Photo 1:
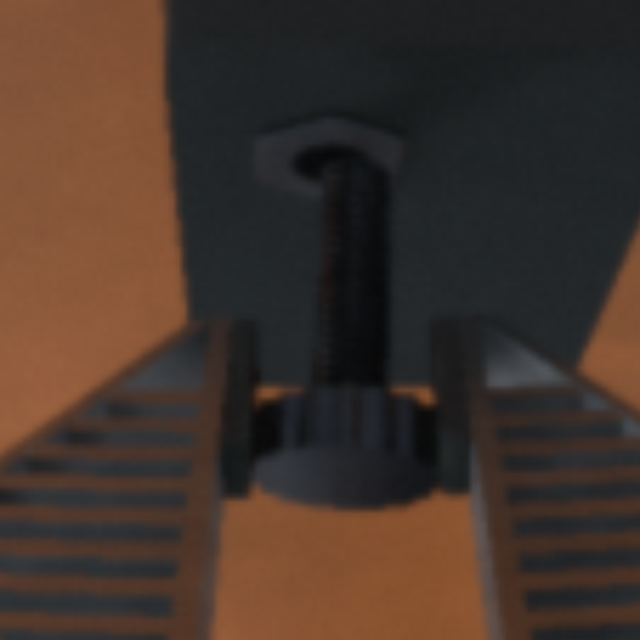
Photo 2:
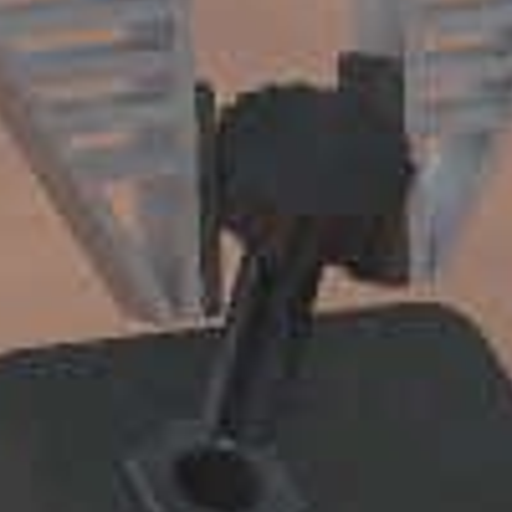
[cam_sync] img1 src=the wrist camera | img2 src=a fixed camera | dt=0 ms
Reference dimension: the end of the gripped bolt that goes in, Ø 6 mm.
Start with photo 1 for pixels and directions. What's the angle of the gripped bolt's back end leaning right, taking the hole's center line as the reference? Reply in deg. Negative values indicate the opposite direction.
-3
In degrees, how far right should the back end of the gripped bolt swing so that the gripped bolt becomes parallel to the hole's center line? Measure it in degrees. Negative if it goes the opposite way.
+3
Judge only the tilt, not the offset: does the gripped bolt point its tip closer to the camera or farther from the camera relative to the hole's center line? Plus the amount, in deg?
Farther, 1 degree
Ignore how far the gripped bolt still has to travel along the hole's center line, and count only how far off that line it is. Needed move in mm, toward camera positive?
-2.7 mm
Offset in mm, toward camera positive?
2.7 mm
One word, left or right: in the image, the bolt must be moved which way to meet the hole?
left
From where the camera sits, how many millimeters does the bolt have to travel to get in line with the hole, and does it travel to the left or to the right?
2.2 mm, to the left
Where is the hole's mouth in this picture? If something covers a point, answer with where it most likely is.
(331, 164)
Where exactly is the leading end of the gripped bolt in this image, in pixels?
(358, 174)
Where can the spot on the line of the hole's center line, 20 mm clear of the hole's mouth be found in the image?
(334, 384)
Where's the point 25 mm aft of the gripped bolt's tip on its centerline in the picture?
(346, 461)
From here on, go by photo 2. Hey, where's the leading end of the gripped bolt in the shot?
(237, 424)
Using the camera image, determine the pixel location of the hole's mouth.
(218, 480)
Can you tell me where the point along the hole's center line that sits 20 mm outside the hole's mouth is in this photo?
(292, 277)
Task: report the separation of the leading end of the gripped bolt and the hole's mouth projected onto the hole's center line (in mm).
2.6 mm
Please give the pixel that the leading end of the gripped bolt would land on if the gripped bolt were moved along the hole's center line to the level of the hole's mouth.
(228, 449)
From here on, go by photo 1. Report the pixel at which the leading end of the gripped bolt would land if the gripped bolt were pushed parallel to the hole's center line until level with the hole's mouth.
(358, 147)
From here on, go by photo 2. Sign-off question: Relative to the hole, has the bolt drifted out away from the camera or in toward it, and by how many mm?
Out away from the camera, 3.5 mm
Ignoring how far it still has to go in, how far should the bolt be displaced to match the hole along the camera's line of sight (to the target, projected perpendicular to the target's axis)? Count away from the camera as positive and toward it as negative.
-3.5 mm
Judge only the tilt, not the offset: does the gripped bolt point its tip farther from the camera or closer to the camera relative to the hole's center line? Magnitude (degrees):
Farther, 1 degree
